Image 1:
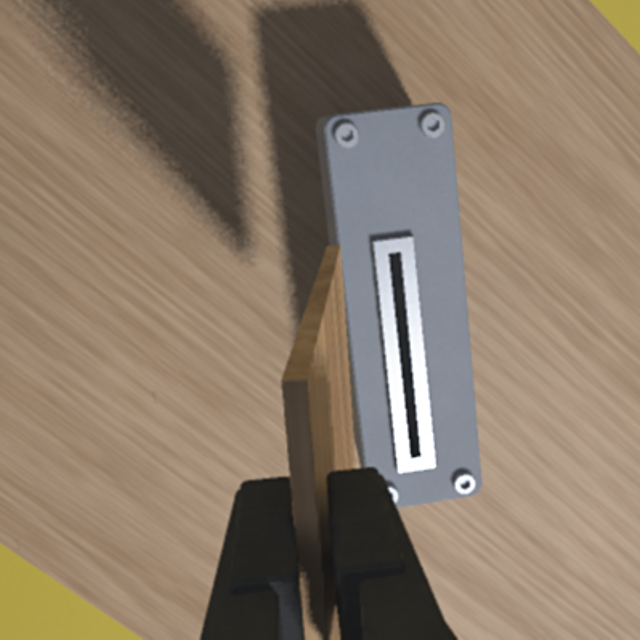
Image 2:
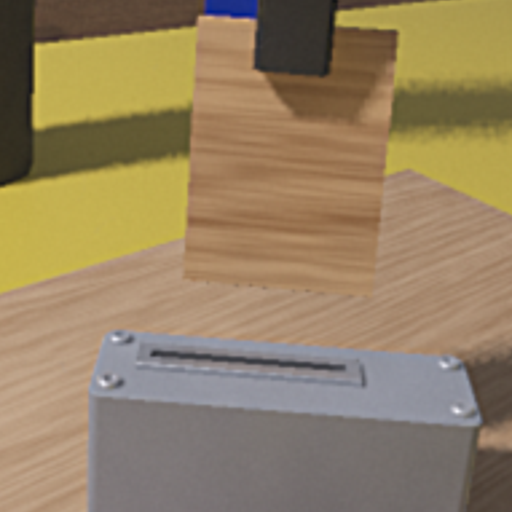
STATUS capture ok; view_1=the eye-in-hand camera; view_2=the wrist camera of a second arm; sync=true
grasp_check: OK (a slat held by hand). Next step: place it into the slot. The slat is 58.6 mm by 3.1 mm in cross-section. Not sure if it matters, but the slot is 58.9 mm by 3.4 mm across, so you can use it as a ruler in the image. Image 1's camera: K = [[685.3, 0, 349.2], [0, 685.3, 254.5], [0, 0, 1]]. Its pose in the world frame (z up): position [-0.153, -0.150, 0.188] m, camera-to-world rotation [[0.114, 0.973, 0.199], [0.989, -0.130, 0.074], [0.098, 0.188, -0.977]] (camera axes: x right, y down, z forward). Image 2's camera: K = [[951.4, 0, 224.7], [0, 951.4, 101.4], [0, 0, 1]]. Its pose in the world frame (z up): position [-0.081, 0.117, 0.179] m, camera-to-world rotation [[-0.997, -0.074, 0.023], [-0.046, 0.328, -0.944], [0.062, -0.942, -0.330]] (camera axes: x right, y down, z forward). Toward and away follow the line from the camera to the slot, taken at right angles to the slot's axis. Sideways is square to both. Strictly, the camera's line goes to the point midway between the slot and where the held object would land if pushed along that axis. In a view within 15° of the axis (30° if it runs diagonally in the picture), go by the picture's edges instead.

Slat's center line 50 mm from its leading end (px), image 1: (328, 467)
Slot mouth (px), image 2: (249, 360)
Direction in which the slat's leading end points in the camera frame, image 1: [0.04, -0.21, 0.98]
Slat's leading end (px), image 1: (342, 362)
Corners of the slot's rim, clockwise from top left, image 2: (151, 349), (347, 365), (348, 372), (150, 356)
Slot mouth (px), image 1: (405, 358)
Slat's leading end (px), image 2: (277, 287)
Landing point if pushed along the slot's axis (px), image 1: (337, 342)
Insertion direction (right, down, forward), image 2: [-0.06, 0.94, 0.33]
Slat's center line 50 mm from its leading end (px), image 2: (289, 130)
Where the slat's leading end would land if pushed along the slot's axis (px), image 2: (273, 329)
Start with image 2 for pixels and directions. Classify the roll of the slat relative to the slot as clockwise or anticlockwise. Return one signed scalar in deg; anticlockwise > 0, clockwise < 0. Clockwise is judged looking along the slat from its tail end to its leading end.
-3
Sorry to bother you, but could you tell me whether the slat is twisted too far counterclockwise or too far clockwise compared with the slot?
Clockwise
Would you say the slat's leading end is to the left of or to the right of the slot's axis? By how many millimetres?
Right, 6.4 mm
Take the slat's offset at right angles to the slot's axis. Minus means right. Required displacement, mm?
6.4 mm
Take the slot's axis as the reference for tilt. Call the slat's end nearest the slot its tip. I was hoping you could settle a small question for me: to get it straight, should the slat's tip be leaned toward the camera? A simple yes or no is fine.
No
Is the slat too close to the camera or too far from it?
Too far
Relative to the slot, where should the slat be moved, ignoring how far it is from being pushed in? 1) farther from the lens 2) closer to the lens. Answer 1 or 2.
2
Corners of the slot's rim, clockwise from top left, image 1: (388, 253), (401, 251), (422, 457), (409, 459)
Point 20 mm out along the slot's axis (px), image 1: (420, 386)
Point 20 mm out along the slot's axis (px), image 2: (254, 302)
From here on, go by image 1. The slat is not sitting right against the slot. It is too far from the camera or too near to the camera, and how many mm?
Too near to the camera, by 11.4 mm.
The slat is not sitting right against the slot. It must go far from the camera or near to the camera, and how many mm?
Far from the camera, by 11.4 mm.
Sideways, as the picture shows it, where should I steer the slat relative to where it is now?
Further right
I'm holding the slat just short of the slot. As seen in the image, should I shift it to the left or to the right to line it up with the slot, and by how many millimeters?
To the right, 15.5 mm
